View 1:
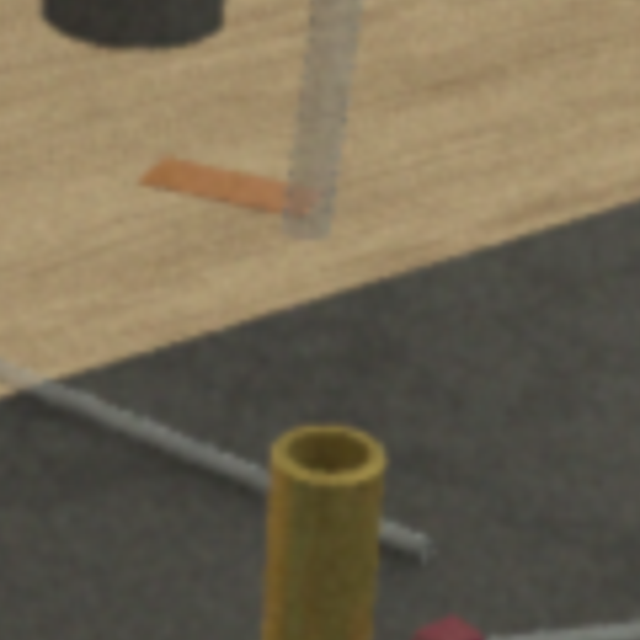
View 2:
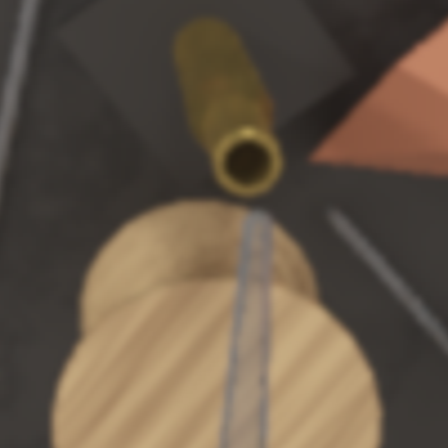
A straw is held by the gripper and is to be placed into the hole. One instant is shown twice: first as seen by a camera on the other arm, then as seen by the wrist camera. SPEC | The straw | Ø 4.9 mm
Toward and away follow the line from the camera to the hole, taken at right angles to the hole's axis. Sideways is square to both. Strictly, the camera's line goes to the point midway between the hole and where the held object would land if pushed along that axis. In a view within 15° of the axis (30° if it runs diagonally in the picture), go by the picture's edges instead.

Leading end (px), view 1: (305, 231)
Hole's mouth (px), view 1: (328, 451)
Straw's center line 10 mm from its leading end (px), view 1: (318, 138)
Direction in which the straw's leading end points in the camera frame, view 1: [-0.16, 0.89, 0.44]
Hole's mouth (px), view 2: (248, 163)
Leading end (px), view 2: (257, 225)
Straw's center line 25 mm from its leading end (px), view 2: (255, 269)
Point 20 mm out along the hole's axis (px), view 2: (258, 193)
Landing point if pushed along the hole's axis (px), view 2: (244, 185)
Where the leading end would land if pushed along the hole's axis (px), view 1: (293, 440)

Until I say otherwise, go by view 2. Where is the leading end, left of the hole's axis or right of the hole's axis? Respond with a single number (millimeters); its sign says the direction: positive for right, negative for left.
-1.8

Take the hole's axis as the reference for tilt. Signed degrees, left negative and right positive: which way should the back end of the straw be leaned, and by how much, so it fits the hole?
+5°

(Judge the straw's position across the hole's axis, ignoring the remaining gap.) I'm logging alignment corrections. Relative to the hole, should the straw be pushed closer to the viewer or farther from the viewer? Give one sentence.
It should be pushed closer to the viewer.

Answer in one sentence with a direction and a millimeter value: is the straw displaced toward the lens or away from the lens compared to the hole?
It is displaced 3.8 mm away from the lens.

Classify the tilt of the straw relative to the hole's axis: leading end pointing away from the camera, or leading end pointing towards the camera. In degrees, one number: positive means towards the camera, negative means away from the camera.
-5

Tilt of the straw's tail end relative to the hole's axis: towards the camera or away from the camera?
Towards

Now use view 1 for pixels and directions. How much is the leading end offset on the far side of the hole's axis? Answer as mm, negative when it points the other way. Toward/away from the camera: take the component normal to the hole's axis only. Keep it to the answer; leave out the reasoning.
1.9

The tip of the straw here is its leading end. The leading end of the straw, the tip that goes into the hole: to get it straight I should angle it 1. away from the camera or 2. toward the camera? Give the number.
1

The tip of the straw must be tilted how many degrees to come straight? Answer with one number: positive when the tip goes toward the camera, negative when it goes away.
-5°
